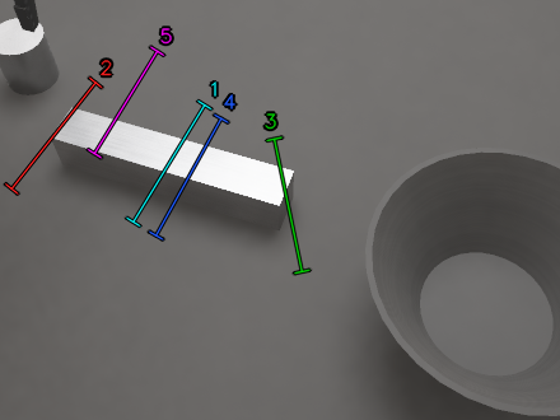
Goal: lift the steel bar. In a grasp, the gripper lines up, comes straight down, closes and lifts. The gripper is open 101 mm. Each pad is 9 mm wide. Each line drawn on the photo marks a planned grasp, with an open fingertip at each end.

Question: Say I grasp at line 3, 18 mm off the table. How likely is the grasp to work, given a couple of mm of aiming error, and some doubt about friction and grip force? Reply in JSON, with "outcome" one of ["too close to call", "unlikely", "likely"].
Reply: {"outcome": "unlikely"}
